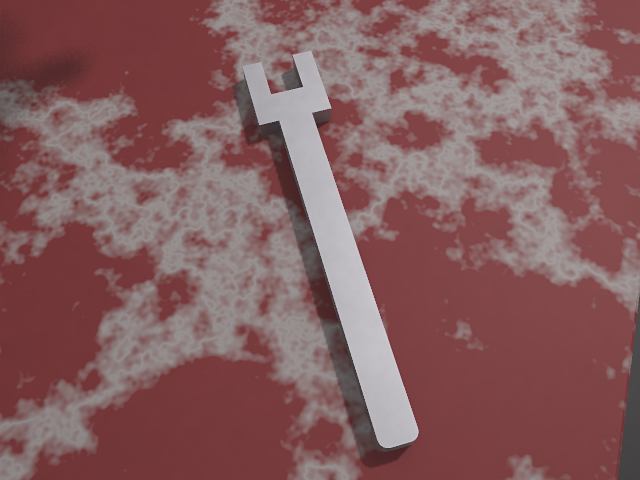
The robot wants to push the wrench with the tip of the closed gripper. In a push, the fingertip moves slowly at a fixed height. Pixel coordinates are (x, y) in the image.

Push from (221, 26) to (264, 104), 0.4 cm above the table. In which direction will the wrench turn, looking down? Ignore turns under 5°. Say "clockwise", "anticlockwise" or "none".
none
